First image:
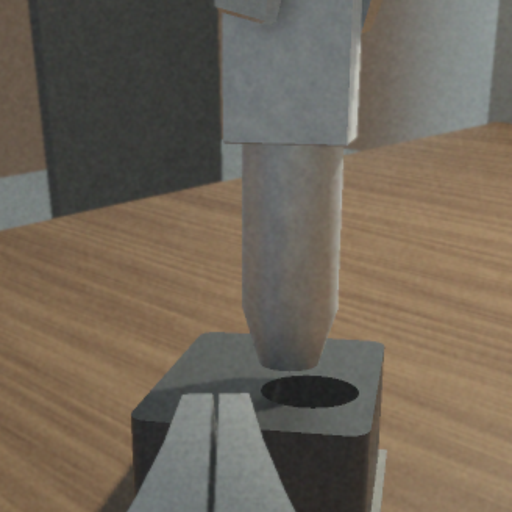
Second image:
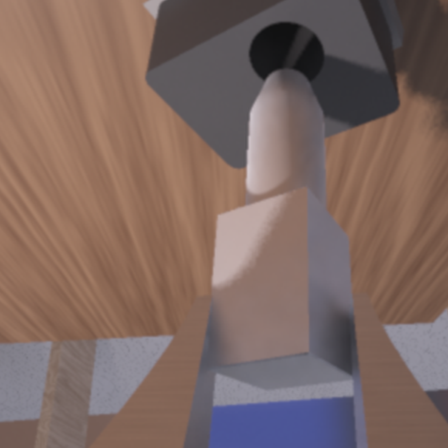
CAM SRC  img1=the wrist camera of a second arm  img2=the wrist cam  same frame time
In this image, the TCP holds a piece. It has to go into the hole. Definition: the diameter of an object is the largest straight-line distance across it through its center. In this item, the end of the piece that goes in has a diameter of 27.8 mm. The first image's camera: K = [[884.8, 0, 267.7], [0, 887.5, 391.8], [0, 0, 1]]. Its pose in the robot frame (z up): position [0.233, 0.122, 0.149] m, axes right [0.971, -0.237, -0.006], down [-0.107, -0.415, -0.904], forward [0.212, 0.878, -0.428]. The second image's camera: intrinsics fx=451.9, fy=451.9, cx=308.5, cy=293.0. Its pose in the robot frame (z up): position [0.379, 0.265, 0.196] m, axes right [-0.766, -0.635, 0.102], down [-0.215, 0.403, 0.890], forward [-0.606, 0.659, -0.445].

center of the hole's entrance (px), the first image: (309, 390)
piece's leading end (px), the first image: (288, 362)
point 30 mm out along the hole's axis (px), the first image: (312, 290)
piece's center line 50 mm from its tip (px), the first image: (292, 189)
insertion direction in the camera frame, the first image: [-0.01, 0.94, 0.34]
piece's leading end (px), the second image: (287, 88)
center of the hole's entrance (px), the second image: (286, 57)
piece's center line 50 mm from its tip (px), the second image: (286, 193)
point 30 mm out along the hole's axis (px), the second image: (286, 116)
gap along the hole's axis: 7 mm
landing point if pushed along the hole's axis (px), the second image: (287, 74)
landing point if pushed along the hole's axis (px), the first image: (288, 385)
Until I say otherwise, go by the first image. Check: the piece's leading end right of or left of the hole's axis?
left
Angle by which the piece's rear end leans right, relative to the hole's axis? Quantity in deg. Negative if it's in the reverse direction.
0
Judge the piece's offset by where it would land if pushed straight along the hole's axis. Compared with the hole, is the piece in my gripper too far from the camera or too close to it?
It's too far from the camera.
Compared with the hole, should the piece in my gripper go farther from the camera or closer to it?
It should go closer to the camera.
